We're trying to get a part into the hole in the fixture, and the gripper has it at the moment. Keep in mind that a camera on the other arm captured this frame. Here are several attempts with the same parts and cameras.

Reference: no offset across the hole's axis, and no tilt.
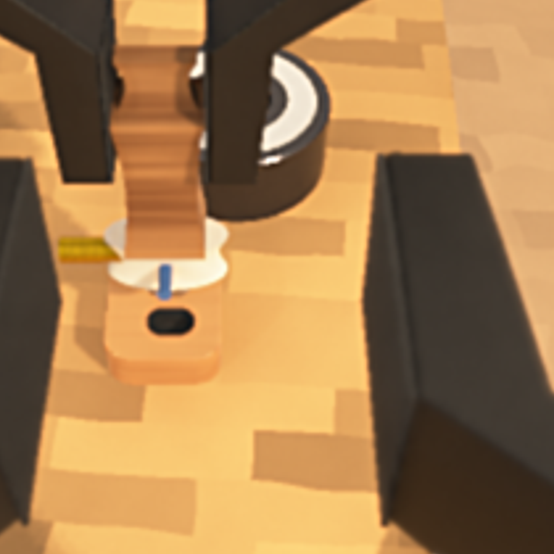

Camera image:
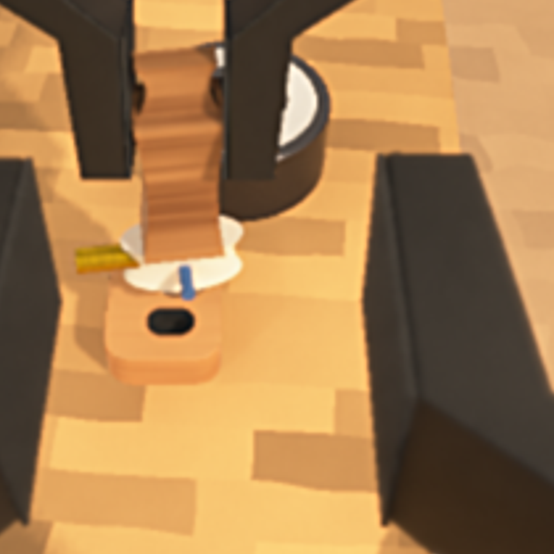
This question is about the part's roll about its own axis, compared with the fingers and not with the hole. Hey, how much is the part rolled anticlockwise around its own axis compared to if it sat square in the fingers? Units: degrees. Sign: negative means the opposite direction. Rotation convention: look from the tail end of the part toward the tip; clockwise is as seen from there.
7
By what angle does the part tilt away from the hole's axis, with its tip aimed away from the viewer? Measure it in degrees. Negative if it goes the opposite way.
0
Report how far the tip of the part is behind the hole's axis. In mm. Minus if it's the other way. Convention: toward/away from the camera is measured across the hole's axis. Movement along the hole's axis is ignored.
1.0
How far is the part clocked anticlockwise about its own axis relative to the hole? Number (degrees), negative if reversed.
7
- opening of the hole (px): [170, 321]
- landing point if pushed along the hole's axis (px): [184, 316]
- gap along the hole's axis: 10.6 mm

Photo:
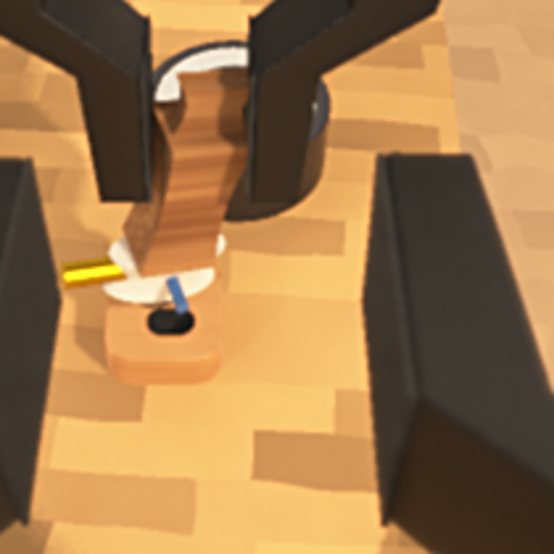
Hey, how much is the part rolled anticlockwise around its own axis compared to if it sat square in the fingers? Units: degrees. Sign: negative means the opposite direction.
20
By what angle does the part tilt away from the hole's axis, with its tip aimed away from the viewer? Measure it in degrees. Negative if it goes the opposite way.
2
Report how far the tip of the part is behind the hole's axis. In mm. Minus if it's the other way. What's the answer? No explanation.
0.8
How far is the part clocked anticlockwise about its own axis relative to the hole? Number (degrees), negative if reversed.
20
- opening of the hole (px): [170, 321]
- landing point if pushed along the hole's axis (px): [156, 319]
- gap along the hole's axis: 8.4 mm

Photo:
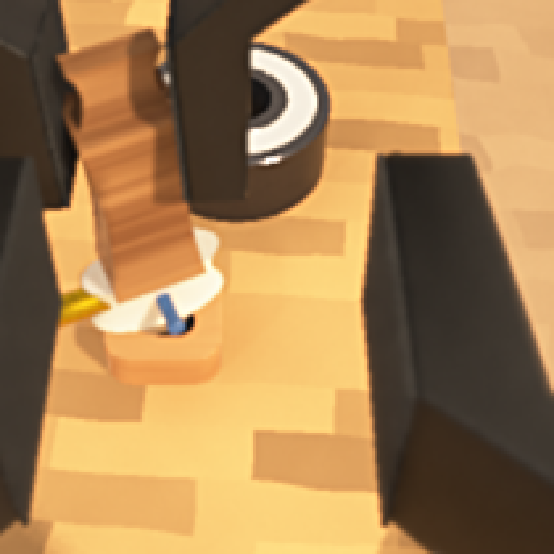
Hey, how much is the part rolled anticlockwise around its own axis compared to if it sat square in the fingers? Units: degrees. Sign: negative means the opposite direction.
21
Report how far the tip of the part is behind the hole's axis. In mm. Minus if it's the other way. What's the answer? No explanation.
-20.7
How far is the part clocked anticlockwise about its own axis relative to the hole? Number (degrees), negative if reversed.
21
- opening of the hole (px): [170, 321]
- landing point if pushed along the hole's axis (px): [168, 405]
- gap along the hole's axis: 29.7 mm

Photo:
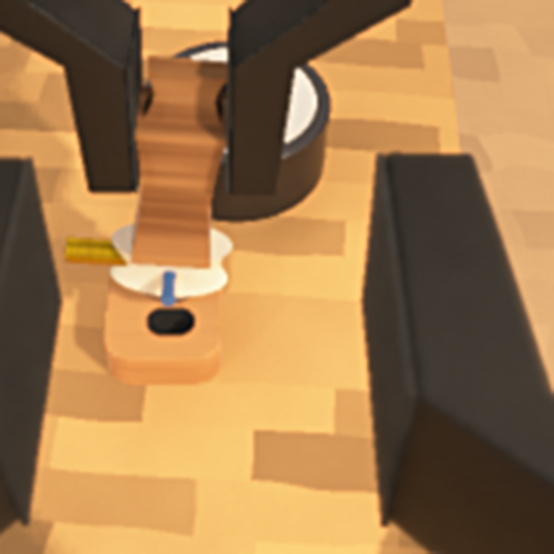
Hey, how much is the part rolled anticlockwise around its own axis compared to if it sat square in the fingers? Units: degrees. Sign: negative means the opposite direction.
0
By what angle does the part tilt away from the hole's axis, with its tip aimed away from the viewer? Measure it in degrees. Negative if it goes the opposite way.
0
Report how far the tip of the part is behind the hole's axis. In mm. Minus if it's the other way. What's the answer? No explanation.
2.1
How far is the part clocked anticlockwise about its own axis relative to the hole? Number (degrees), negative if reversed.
-1
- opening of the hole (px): [170, 321]
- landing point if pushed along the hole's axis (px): [168, 313]
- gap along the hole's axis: 7.6 mm

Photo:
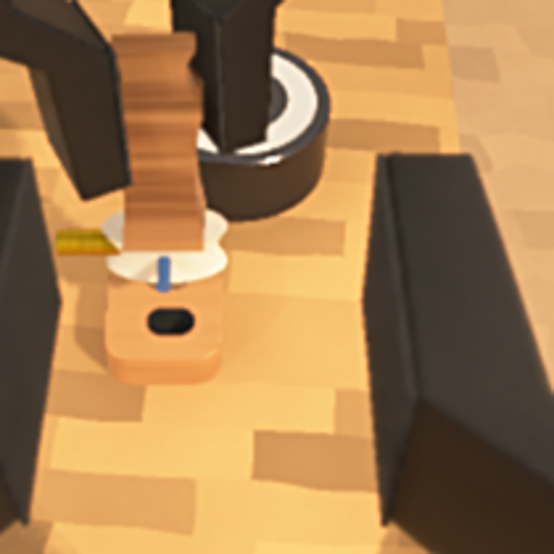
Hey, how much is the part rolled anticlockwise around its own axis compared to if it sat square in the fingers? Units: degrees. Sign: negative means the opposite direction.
-25
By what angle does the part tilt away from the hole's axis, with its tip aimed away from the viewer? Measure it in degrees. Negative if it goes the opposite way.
0
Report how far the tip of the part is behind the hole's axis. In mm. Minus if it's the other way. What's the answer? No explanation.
-0.1
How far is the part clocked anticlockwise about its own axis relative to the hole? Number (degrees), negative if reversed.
0
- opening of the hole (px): [170, 321]
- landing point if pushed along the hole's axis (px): [170, 321]
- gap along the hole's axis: 14.8 mm

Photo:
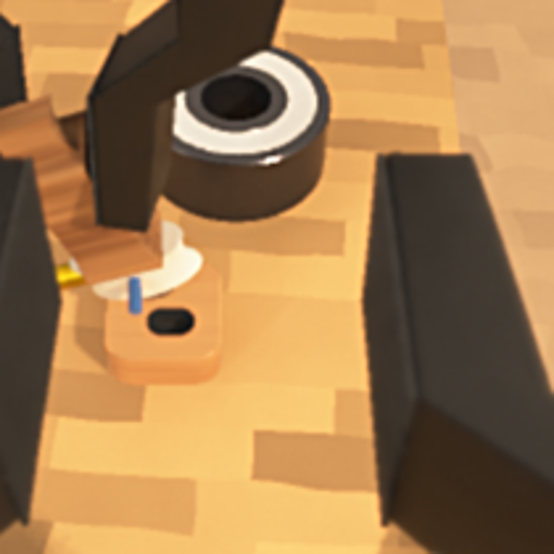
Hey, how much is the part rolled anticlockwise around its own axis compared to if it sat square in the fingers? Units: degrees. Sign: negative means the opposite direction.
14
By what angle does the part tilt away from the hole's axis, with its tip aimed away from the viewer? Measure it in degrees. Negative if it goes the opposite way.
8
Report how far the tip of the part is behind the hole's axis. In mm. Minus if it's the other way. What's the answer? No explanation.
1.0
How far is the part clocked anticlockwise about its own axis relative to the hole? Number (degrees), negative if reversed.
2
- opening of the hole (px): [170, 321]
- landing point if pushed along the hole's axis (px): [159, 318]
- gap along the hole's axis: 11.3 mm

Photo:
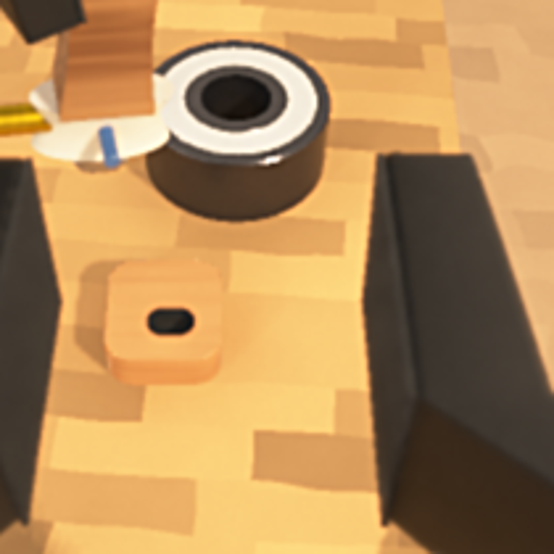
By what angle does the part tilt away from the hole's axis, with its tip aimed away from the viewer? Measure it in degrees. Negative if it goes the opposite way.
1
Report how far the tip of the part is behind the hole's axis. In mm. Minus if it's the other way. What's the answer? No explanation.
-0.9
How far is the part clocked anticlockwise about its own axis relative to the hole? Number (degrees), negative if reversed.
13
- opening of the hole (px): [170, 321]
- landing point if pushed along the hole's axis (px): [120, 329]
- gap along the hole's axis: 50.0 mm
